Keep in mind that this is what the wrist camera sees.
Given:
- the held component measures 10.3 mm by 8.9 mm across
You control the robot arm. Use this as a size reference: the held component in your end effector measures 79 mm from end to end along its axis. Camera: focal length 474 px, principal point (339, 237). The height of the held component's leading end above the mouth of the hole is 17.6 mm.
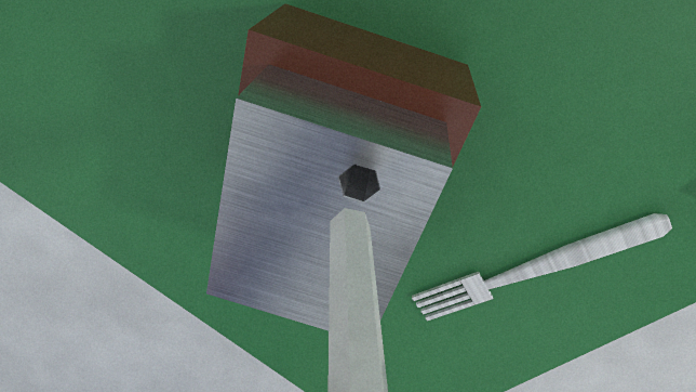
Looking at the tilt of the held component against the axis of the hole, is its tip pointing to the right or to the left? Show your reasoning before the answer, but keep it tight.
Tip at (350, 224)
30 mm back along its center line: (354, 309)
If it were straight, that would be at (332, 306)
The difference has a component of 21.9 px to the right
At about 5.04 px/mm, that's 21.9 / 5.04 = 4.3 mm
Its back end leans asin(4.3 / 30) = 8° that way, so its tip points to the left
Answer: Left
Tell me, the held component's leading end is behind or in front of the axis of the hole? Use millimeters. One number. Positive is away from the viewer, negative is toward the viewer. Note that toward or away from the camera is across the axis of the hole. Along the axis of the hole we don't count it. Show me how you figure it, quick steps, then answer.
Tip at (350, 224), hole at (359, 183)
Gap along the axis ≈ 17.6 mm
Pushed straight in, it lands at (357, 190)
Its miss has a component of 7.1 px away from the viewer
Scale that way ≈ 3.16 px/mm
Offset = 7.1 / 3.16 = 2.2 mm
Answer: 2.2
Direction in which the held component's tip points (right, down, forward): [-0.01, -0.58, 0.81]
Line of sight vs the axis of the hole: 29°
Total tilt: 8°
